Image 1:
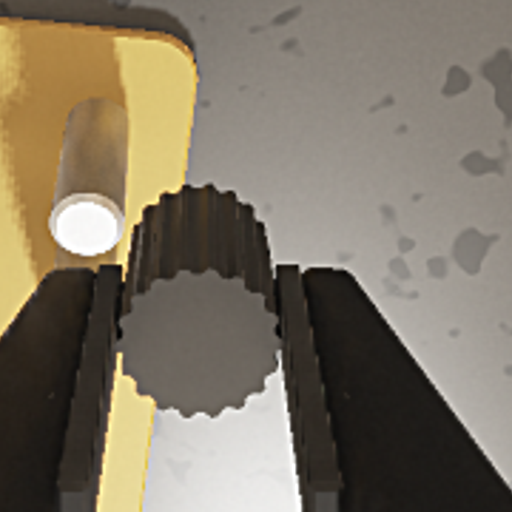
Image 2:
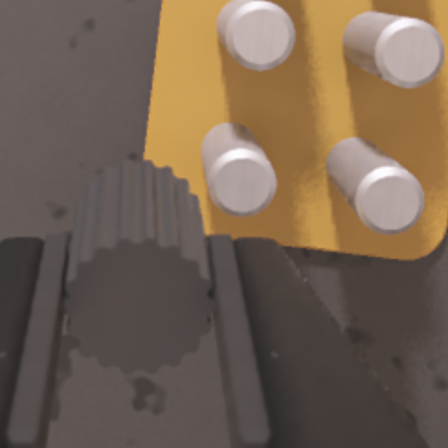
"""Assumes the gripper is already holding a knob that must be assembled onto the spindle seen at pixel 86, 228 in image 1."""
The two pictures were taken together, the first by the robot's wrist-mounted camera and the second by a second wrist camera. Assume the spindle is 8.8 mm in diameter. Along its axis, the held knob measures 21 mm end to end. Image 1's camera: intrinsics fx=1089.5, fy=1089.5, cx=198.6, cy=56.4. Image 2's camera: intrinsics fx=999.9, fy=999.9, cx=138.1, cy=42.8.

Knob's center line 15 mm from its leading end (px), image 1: [199, 314]
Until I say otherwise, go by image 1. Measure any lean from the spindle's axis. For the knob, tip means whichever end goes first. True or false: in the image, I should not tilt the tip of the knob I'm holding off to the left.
False
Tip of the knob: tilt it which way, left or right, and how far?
2.1° to the left
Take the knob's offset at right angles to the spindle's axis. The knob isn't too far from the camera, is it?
No, it isn't.
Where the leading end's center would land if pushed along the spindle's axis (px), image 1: [197, 208]
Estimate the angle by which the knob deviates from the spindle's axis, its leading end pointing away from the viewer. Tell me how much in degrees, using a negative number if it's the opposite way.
11.0
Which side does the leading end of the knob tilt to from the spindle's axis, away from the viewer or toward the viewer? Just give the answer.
Away
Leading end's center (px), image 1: [199, 248]
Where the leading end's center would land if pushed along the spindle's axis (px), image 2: [140, 204]
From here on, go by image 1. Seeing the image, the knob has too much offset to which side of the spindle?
The right
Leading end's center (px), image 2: [138, 218]
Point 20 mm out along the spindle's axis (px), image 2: [256, 223]
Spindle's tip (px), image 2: [242, 184]
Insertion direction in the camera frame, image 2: [0.03, -0.07, 1.00]
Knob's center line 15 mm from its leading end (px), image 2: [138, 279]
